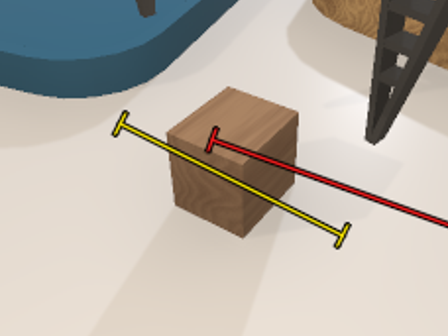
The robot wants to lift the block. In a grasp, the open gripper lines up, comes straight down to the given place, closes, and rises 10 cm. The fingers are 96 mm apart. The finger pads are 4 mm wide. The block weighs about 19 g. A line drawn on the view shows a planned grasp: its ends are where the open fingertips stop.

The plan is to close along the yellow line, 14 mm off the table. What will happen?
It's held firmly, and lifts cleanly.
